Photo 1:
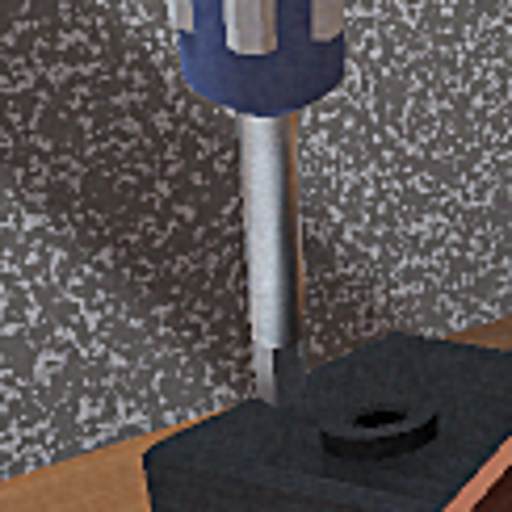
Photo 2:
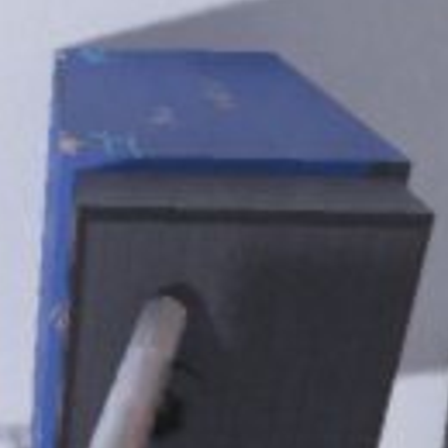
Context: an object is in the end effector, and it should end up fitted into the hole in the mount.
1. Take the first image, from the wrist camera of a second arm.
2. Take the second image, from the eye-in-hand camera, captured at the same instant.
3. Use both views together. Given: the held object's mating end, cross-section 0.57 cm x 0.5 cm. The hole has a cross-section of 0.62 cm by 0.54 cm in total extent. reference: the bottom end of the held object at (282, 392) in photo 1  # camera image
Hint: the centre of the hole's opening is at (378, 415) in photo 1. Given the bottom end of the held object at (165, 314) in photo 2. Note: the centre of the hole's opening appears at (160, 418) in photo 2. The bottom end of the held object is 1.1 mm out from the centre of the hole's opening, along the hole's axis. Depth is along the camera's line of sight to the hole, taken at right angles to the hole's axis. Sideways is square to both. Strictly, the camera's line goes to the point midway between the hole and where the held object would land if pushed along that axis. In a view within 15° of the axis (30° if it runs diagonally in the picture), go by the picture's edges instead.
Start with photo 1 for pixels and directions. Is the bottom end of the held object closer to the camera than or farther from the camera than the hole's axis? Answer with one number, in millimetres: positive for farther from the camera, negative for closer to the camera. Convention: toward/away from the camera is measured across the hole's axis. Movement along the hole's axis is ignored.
8.8

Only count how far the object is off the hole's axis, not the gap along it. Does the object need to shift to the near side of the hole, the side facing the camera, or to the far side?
near

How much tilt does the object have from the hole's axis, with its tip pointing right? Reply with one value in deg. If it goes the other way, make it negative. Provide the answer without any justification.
-4

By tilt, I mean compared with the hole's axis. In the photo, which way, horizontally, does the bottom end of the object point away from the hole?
Left

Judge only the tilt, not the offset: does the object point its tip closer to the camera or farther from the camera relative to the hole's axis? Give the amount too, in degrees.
25 degrees farther
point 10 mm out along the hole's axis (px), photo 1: (368, 333)
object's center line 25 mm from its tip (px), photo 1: (273, 229)
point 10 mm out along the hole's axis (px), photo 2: (167, 447)
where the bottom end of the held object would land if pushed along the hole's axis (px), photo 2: (164, 311)
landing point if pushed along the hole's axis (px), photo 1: (283, 401)
